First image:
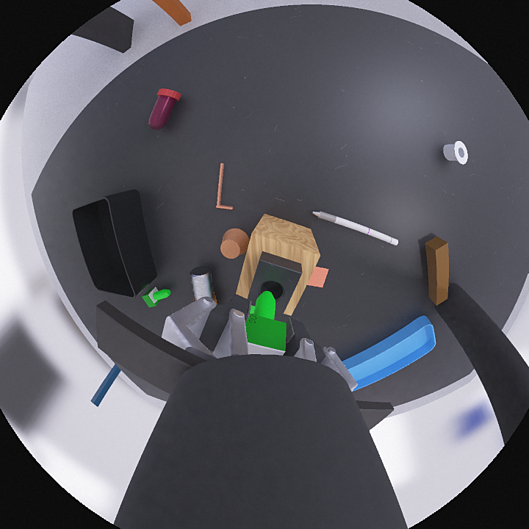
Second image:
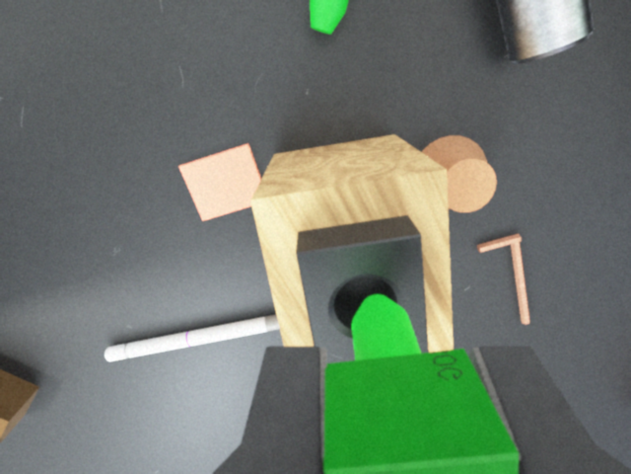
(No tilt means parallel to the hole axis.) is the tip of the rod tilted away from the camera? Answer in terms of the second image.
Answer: yes

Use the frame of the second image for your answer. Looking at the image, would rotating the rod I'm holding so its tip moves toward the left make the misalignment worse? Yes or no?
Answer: No

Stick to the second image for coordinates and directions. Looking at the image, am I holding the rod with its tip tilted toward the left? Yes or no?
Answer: No

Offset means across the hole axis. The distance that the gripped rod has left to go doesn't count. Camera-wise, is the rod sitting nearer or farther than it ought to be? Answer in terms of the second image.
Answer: nearer

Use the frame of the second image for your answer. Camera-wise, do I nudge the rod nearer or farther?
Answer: farther

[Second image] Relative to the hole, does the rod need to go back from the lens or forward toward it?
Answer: Back from the lens, 1.3 mm.

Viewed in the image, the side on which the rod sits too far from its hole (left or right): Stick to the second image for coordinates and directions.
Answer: Right

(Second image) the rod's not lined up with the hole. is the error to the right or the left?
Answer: to the right

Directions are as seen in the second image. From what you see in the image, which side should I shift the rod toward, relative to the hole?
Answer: The left
